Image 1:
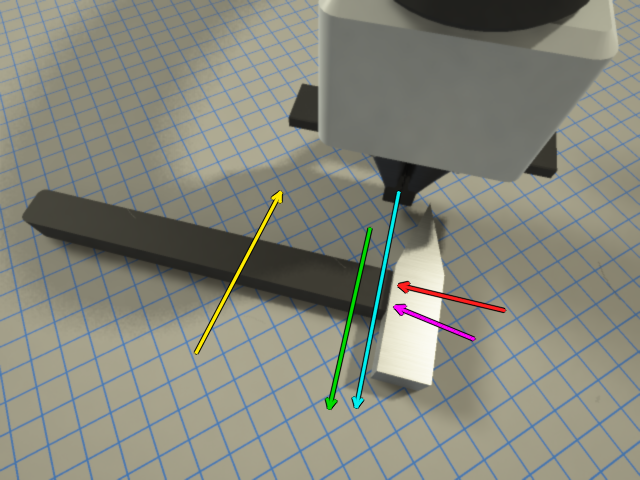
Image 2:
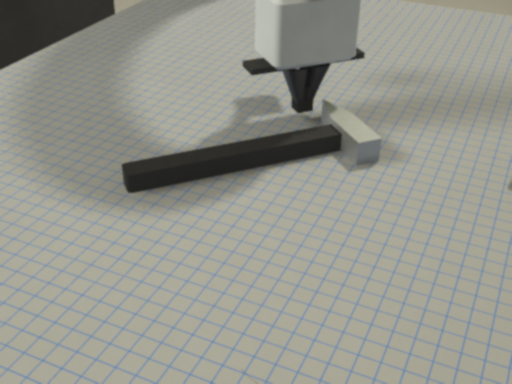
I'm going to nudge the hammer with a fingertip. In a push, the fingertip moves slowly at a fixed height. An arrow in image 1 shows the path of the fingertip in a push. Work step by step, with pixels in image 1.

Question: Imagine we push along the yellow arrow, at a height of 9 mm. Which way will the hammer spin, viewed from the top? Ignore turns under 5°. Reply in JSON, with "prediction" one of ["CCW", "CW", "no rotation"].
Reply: Center of mass: (382, 298)
Path: (196, 352) to (280, 192)
Looking along the push, its line passes 70 mm left of the center of mass.
Pushing on the left turns it clockwise.
Answer: {"prediction": "CW"}
